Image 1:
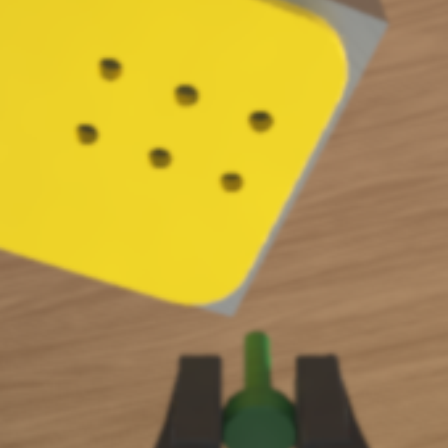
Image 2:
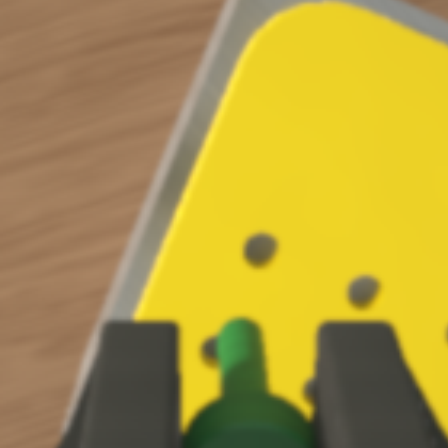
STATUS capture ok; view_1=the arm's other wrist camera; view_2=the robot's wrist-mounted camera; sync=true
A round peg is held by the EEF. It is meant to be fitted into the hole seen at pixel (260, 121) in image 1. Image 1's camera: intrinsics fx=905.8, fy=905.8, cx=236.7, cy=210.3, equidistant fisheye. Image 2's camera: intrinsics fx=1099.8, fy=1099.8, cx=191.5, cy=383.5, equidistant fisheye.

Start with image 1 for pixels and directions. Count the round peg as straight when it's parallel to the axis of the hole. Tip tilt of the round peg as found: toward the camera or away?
As found, the tip is tilted 10° away from the camera.
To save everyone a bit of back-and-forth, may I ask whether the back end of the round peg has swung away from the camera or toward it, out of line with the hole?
Toward
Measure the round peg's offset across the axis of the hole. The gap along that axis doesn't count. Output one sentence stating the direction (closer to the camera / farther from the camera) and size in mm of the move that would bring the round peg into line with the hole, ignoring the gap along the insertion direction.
Move it 21.6 mm closer to the camera.
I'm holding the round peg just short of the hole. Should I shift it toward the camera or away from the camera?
I should shift it toward the camera.
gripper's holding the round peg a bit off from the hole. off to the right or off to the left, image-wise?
to the left
